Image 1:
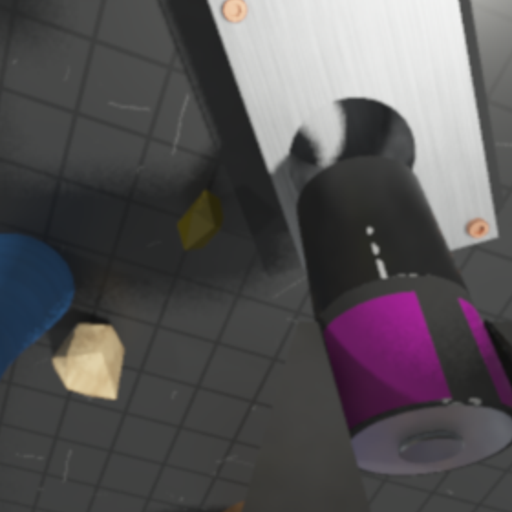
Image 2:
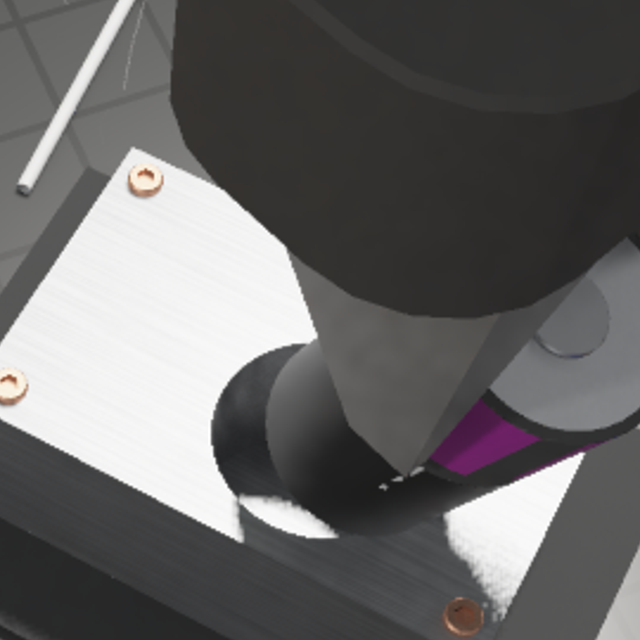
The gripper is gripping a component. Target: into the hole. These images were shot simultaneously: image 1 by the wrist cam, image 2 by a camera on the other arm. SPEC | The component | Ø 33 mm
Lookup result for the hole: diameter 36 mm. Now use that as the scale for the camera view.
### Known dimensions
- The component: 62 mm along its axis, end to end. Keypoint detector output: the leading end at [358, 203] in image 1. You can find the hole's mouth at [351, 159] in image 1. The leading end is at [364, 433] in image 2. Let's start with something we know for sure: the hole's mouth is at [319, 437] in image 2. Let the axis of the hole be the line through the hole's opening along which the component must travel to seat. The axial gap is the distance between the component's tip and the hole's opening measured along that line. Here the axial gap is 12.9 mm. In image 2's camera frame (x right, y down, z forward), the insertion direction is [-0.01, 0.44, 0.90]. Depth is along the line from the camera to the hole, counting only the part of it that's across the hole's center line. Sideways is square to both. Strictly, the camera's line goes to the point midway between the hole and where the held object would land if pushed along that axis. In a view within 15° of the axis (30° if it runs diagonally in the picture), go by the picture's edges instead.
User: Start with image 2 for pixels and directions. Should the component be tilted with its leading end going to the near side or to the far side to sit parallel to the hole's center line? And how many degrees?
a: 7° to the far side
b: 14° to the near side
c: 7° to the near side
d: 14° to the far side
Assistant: c
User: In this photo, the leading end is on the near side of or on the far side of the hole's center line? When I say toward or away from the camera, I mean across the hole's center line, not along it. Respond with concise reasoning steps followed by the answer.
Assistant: Image 2: leading end at [364, 433], hole at [319, 437]
Image 1: leading end at [358, 203], hole at [351, 159]
Let g be the gap along the axis, d the offset away from image 2's camera, and s the offset to the right in image 2
s ≈ 6.4 mm
In image 2 it looks 2.6 mm out along the axis: 0.47 g + 0.88 d - 0.02 s = 2.6
In image 1 it looks -3.9 mm across the axis (right is positive): 1.0 d - 0.02 s = -3.9
Solving: g = 12.9 mm, d = -3.8 mm
Answer: near side
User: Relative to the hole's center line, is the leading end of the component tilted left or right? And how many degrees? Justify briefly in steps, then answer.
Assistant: Leading end at [364, 433]
50 mm back along its center line: [520, 340]
If it were straight, that would be at [426, 262]
The difference has a component of 114.6 px right
At about 7.78 px/mm, that's 114.6 / 7.78 = 14.7 mm
Its back end leans asin(14.7 / 50) = 17° that way, so its leading end points left
Answer: left, 17°
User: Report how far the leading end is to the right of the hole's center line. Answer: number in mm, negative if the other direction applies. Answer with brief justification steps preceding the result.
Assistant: Leading end at [364, 433], hole at [319, 437]
Gap along the axis ≈ 12.9 mm
Pushed straight in, it lands at [351, 469]
Its miss has a component of 39.8 px right
Scale that way ≈ 6.19 px/mm
Offset = 39.8 / 6.19 = 6.4 mm
Answer: +6.4
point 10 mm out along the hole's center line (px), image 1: [359, 173]
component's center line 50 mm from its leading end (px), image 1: [412, 384]
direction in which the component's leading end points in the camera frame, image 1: [-0.04, -0.67, 0.74]
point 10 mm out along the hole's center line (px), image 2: [328, 409]
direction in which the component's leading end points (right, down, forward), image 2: [-0.25, 0.23, 0.94]
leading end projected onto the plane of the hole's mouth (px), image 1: [348, 183]
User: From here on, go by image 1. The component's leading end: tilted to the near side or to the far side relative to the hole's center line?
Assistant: near side
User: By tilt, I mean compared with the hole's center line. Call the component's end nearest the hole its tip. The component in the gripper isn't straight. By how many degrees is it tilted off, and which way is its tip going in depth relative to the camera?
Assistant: 17°, tip toward the camera
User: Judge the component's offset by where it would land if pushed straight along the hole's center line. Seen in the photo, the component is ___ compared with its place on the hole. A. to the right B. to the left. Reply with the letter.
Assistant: B
